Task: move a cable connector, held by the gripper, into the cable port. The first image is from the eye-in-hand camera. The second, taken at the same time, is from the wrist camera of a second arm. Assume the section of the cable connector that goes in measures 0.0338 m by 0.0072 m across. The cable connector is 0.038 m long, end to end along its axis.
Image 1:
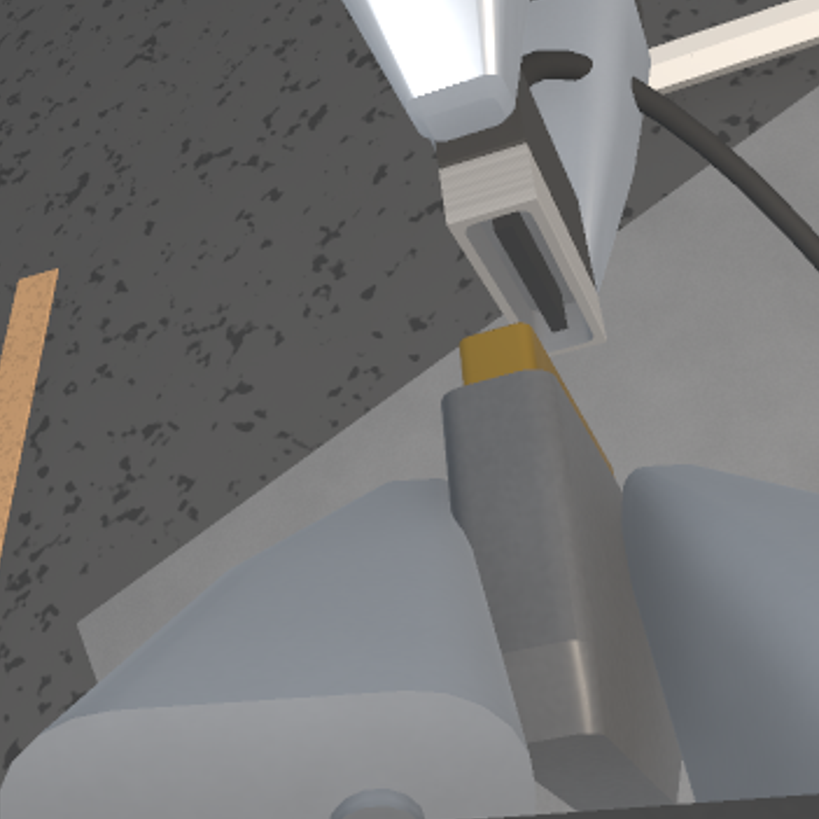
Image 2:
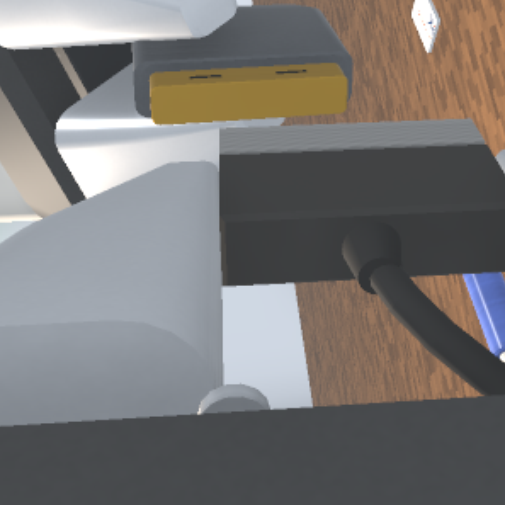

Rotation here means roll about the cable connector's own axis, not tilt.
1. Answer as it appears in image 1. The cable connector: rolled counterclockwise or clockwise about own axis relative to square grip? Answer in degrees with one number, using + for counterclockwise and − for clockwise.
22
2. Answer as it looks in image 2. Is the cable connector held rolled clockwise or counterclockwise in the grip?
clockwise
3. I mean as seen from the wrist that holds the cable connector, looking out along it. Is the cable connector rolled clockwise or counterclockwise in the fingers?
counterclockwise
